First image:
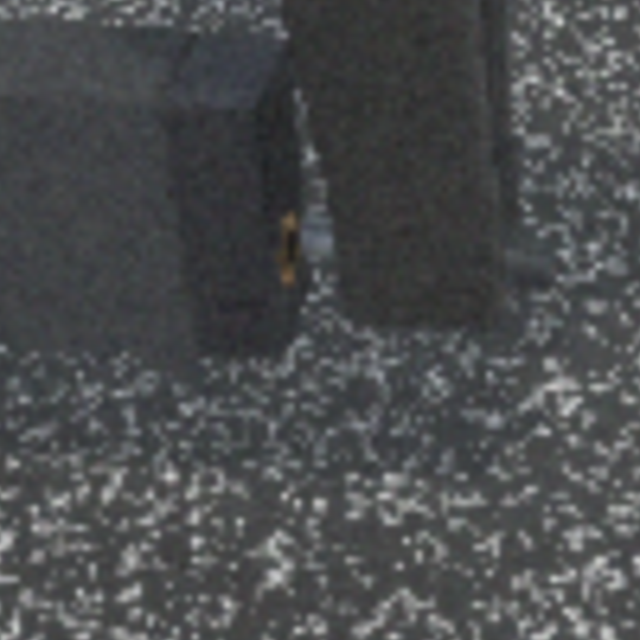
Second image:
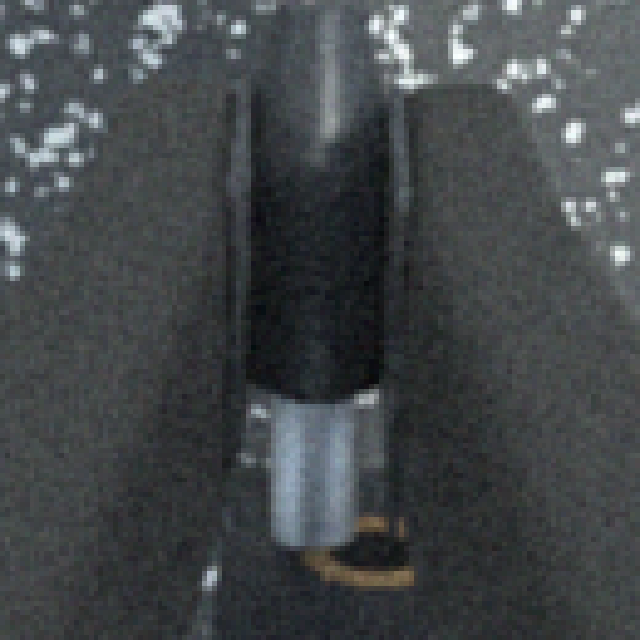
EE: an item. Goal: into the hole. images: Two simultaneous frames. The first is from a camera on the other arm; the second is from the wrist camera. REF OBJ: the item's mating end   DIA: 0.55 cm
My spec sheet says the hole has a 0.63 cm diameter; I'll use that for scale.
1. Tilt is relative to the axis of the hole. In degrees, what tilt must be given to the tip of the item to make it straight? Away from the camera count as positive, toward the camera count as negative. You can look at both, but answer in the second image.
+6°
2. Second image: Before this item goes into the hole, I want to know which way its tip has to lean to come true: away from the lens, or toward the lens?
Away from the lens
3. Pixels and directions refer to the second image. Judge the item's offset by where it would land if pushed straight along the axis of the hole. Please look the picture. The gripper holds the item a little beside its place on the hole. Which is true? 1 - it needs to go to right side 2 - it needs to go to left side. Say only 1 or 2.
1
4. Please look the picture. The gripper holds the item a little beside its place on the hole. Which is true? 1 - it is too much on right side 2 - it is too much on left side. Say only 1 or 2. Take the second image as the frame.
2
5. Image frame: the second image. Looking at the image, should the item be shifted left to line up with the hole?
No
